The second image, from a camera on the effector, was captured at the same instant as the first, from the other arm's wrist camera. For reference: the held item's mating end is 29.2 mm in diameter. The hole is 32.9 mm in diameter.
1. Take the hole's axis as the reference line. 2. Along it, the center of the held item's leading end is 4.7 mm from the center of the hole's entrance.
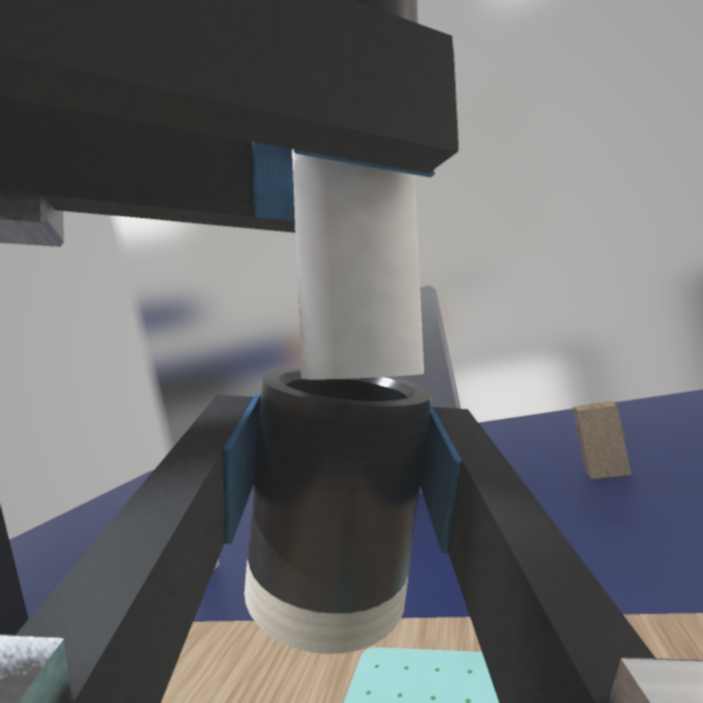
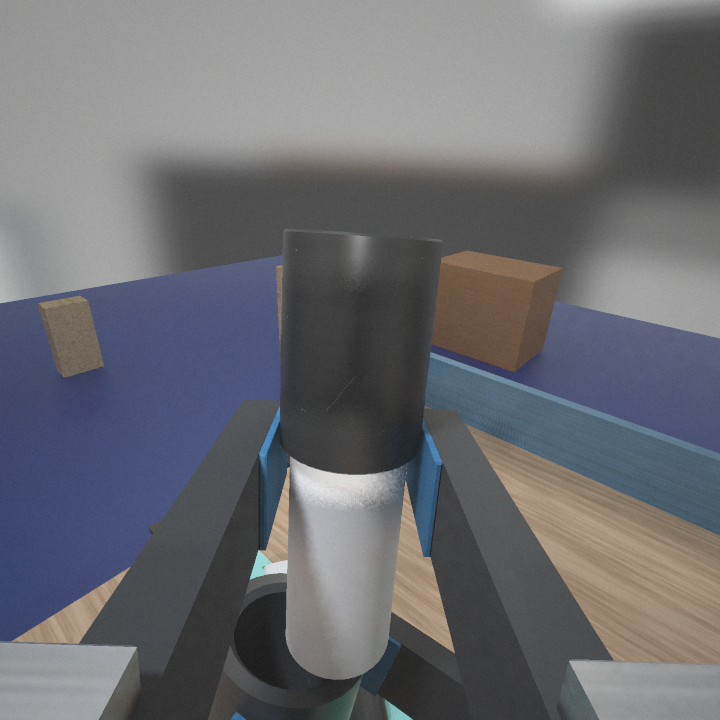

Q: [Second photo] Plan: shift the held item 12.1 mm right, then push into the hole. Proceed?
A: Not yet. That move goes the wrong way. Tilt the held item's back end 10 degrees right and 6 degrees away from the camera, pivoting on its leading end. Move the held item 12.1 mm left. Then guide it straight in.
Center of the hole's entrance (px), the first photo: (347, 383)
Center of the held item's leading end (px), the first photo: (362, 375)
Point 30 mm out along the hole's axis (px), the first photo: (359, 271)
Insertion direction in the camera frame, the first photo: [-0.11, 0.99, 0.12]
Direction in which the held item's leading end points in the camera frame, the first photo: [0.04, 1.00, -0.03]
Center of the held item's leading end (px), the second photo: (337, 628)
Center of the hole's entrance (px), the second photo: (293, 629)
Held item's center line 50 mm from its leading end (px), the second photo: (347, 472)
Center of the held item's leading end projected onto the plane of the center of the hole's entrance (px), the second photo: (333, 642)
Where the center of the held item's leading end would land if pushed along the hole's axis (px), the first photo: (360, 394)
